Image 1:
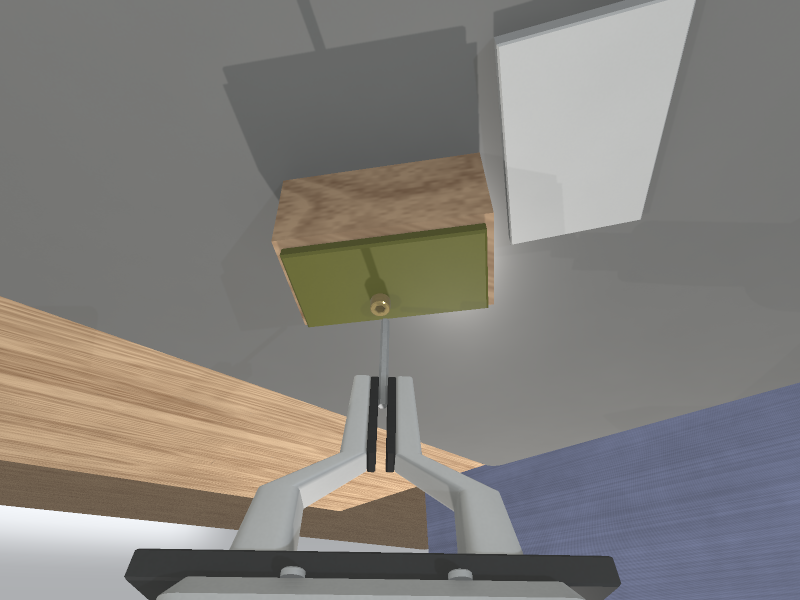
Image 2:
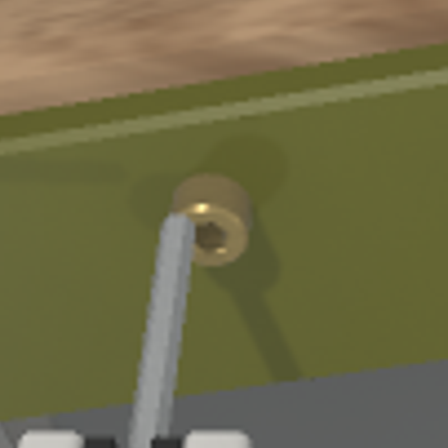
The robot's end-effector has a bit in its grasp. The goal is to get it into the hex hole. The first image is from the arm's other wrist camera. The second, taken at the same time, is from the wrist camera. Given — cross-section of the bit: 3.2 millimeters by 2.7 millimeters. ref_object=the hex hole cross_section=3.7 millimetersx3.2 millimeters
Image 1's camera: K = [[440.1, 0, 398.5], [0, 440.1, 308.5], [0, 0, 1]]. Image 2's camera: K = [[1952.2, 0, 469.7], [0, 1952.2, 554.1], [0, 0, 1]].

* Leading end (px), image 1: (385, 320)
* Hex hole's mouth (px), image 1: (380, 309)
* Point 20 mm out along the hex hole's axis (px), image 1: (378, 349)
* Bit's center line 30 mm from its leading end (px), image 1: (383, 385)
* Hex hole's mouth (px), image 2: (207, 238)
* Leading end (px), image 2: (179, 225)
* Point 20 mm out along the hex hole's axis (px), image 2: (188, 392)
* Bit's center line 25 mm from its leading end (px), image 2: (150, 425)
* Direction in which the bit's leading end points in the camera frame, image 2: [0.00, -0.77, 0.64]
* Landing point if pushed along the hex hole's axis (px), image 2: (181, 209)
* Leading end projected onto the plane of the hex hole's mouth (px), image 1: (385, 316)

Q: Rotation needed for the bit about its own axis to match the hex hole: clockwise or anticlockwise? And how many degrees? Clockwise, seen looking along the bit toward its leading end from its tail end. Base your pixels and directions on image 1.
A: Hard to tell from this view: somewhere between 17° clockwise and 20° anticlockwise. A closer look or another angle would help.

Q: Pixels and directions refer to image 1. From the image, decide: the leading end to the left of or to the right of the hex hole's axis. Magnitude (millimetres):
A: Right, 2.1 mm

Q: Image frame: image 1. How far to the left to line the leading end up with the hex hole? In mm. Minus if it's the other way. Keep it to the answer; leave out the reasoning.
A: 2.1

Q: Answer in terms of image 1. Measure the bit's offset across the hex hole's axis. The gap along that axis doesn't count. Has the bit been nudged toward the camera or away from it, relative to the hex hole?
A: Away from it

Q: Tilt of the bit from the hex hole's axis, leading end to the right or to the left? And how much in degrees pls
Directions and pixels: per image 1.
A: 0°

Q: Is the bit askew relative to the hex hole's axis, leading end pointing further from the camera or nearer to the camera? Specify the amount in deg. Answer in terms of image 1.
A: 0°
